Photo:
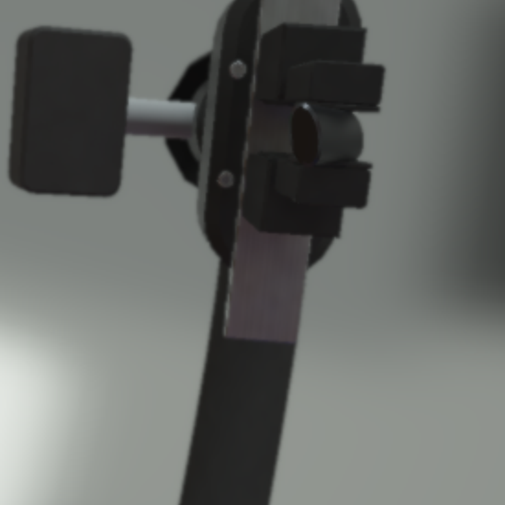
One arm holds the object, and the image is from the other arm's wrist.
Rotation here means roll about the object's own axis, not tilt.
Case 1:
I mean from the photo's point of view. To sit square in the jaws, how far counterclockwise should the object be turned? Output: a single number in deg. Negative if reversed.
-17

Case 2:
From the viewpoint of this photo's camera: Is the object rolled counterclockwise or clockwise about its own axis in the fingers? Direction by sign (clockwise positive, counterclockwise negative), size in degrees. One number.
-17

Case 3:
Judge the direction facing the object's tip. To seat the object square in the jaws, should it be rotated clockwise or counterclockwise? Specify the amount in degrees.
clockwise, 17°

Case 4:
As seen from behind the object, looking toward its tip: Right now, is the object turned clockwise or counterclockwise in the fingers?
clockwise
